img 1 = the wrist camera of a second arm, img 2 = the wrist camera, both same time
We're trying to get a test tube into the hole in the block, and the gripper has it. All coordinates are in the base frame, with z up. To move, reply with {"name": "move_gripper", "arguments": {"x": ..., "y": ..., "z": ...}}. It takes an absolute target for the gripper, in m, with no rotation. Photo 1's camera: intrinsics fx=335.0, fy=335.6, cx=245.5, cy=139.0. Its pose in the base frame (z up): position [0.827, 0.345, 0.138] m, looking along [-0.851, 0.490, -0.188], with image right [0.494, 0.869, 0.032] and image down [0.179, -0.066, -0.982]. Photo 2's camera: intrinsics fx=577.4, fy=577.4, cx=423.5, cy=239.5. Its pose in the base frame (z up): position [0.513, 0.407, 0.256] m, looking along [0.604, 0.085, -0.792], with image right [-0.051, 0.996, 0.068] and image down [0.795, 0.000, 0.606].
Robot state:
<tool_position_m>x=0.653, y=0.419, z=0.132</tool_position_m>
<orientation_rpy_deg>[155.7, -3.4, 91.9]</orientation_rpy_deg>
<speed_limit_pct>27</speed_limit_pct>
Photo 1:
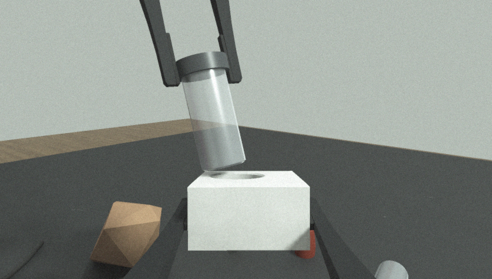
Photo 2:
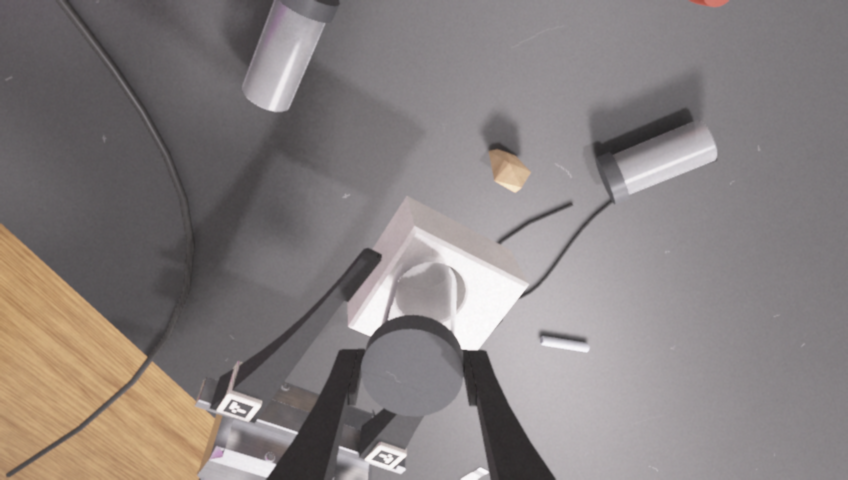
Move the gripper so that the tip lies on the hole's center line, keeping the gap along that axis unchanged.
{"name": "move_gripper", "arguments": {"x": 0.661, "y": 0.423, "z": 0.133}}
